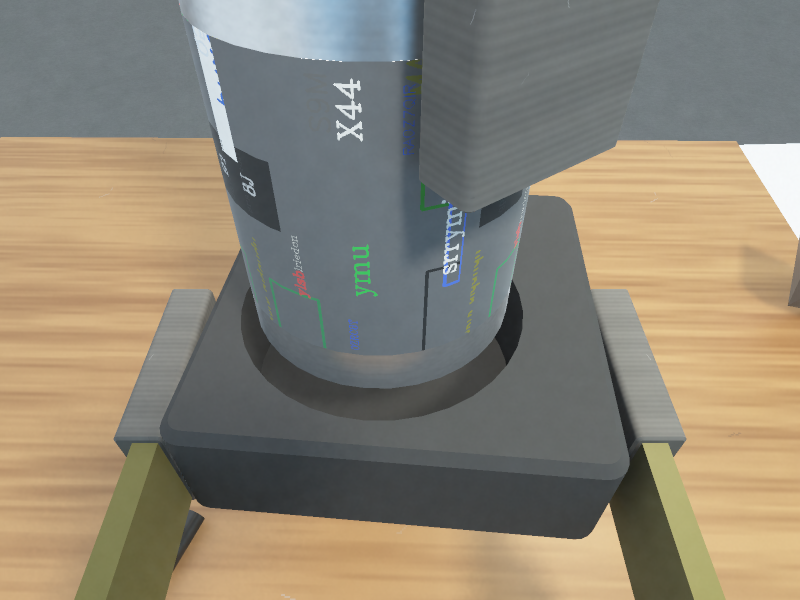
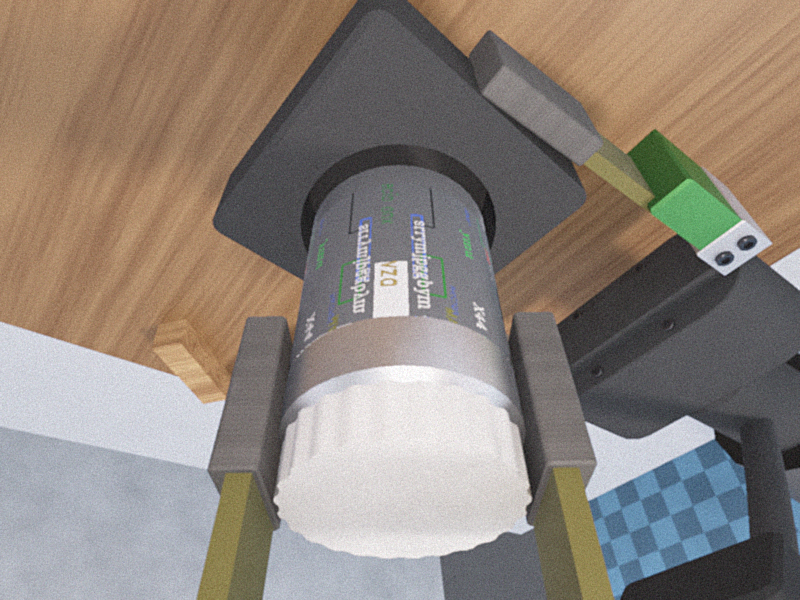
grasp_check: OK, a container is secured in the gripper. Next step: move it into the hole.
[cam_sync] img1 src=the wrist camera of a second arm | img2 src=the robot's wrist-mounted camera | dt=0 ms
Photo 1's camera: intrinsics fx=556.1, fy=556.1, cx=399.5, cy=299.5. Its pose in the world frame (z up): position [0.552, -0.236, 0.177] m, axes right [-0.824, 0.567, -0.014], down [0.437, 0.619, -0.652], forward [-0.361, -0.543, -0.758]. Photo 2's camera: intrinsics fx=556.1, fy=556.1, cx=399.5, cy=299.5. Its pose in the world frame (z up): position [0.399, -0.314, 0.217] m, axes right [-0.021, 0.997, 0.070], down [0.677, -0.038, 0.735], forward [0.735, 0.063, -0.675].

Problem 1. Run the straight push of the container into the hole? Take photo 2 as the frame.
Yes. It's lined up and straight, so slide it straight in.

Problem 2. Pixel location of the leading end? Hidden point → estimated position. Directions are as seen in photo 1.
(382, 294)

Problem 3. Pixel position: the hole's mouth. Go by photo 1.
(382, 302)

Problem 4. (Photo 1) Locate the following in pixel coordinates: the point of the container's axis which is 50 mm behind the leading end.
(375, 56)

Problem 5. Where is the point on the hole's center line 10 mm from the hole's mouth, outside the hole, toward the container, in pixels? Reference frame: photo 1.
(381, 267)

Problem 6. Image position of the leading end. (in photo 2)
(398, 237)

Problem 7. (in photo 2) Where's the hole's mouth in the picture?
(398, 233)

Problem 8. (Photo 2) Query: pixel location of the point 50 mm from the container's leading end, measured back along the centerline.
(400, 363)

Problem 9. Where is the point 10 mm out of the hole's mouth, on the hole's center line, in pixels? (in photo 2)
(398, 253)

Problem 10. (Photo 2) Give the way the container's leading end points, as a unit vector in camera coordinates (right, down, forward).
[-0.01, -0.69, 0.72]

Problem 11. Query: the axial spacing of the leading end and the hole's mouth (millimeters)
2.1 mm

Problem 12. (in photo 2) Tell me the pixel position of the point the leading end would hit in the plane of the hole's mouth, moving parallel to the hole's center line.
(398, 233)

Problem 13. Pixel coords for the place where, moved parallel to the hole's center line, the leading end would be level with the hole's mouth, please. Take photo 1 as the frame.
(382, 302)
